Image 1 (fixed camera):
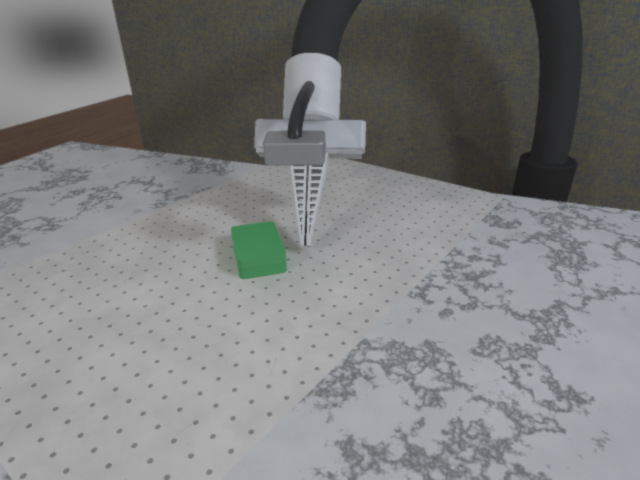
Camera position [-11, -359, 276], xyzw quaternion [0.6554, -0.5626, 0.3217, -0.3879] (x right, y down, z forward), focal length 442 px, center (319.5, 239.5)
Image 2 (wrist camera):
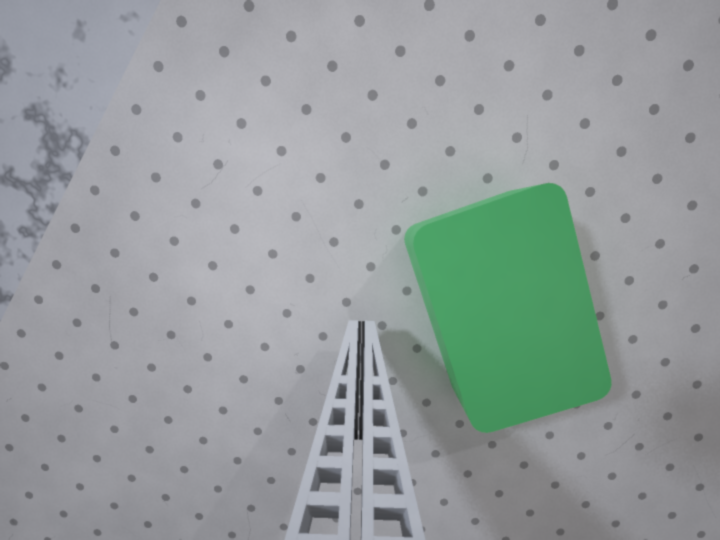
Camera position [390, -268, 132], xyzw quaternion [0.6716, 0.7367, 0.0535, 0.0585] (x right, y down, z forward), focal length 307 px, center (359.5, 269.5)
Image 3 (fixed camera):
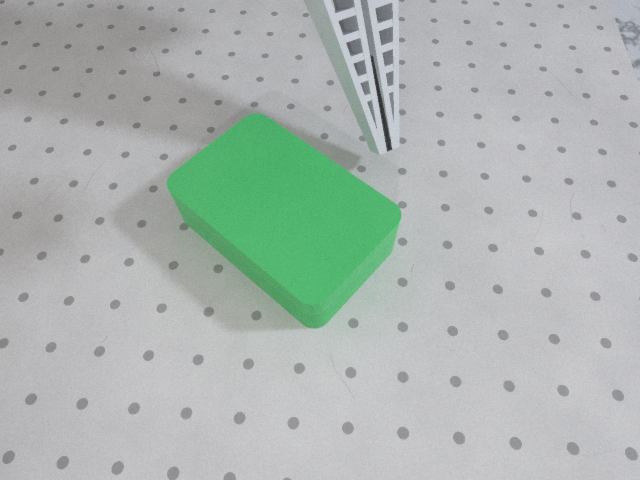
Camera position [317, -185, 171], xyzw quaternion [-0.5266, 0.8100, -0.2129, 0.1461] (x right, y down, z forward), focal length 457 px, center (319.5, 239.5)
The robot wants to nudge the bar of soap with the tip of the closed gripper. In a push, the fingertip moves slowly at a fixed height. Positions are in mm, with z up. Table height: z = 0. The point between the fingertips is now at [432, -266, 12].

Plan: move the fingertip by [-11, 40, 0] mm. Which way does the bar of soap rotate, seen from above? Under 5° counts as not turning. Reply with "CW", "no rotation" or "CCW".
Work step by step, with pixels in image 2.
The push goes from [361, 327] to [464, 311].
In image 2, it goes mostly right.
The center of mass is at [500, 306].
The push's line passes through the center of mass.
Pushing right, through the center of mass, slides it with almost no turn.
Answer: no rotation
